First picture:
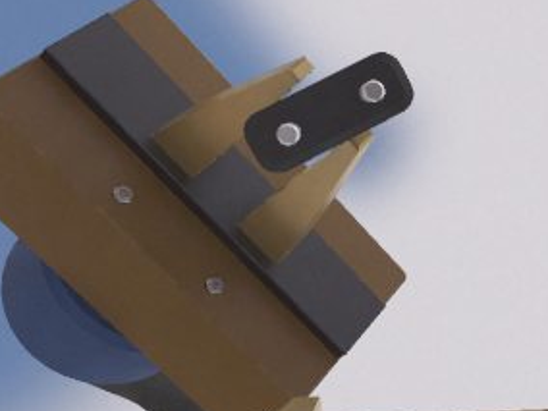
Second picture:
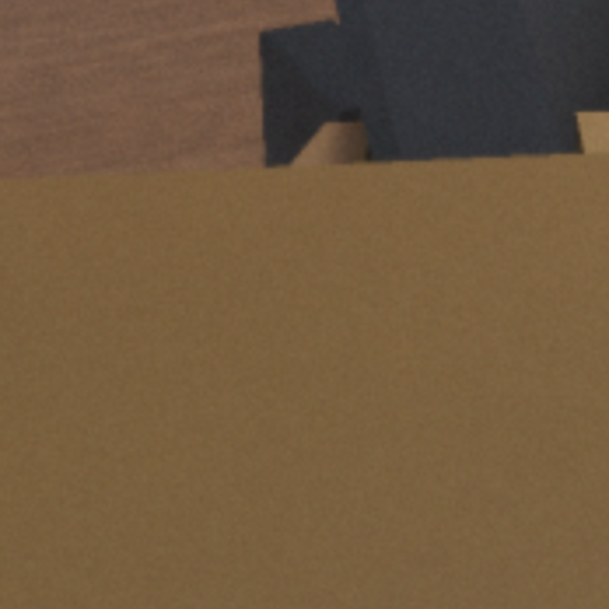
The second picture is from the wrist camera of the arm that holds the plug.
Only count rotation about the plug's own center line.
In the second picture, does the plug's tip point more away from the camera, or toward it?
away
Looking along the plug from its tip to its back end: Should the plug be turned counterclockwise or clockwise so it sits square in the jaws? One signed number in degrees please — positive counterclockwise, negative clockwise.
13
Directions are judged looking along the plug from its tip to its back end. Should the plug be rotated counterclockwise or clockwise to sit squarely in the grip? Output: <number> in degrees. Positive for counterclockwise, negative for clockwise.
13
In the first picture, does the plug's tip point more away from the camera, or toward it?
toward
